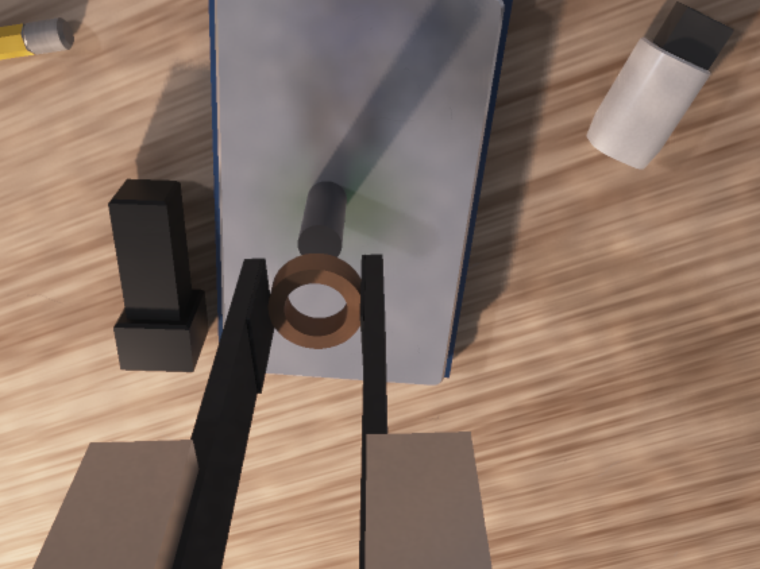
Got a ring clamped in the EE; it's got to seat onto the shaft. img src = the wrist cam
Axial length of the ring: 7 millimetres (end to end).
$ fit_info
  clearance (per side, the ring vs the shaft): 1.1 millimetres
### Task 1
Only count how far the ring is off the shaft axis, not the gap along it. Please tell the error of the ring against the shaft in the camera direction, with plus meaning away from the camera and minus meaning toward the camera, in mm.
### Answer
-1.6 mm

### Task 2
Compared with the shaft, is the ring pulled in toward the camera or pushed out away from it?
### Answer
Pulled in

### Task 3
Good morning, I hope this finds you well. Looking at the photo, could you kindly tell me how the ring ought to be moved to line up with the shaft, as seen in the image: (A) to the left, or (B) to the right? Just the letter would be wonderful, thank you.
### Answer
A
